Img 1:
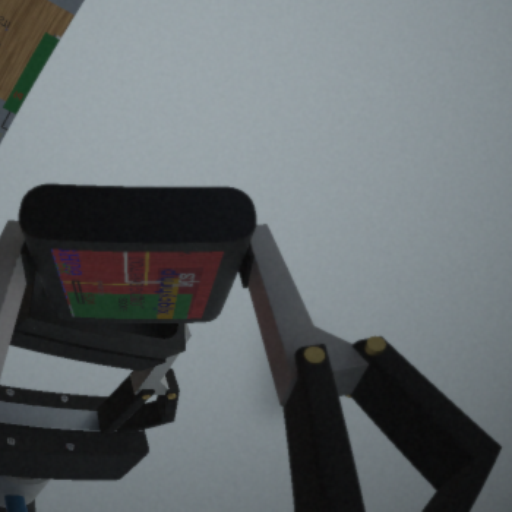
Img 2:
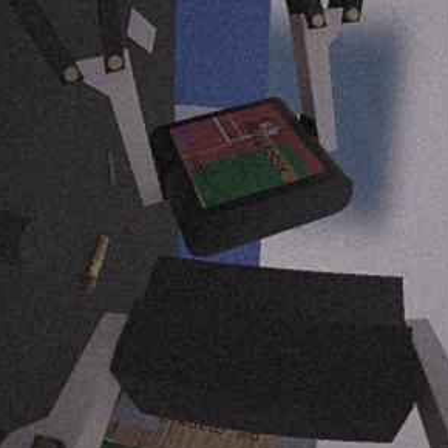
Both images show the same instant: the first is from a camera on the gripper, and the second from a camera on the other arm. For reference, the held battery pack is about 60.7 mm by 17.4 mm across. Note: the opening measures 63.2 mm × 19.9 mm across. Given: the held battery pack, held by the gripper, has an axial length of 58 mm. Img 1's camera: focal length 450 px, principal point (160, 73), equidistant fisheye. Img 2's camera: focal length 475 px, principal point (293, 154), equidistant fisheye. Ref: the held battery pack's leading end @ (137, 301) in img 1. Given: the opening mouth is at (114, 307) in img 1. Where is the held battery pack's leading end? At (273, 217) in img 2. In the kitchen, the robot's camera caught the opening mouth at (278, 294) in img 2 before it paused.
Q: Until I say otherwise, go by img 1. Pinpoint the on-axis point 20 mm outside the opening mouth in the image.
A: (140, 292)

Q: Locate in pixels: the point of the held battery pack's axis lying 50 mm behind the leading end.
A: (137, 229)

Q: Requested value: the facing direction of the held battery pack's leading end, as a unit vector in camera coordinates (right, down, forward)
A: [-0.05, 0.79, 0.62]

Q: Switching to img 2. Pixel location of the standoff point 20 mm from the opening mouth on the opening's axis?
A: (286, 244)

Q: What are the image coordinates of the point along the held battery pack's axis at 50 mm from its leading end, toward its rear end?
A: (225, 137)

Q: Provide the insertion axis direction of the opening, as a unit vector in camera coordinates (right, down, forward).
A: [-0.11, 0.63, -0.77]

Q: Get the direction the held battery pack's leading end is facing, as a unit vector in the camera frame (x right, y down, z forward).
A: [0.42, 0.56, -0.72]

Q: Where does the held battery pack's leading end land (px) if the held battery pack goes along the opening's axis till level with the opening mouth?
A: (262, 280)

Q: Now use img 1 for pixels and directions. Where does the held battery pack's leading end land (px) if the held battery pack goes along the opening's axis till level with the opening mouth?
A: (103, 319)

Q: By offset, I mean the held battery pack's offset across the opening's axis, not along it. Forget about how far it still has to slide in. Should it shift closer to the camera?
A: No

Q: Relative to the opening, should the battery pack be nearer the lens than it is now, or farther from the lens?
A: Farther

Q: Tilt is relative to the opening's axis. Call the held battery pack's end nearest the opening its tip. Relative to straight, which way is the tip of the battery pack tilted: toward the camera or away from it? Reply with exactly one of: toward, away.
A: away

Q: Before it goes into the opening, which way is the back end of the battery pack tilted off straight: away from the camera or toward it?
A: The back end is tilted 25° toward the camera.

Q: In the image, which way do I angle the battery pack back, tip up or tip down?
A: Tip up

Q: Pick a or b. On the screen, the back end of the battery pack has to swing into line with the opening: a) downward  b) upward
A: a

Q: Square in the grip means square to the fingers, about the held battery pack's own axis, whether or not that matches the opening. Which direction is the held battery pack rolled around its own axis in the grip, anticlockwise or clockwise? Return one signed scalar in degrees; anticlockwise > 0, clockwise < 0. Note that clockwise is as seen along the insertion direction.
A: 0

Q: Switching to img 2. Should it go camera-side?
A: No.
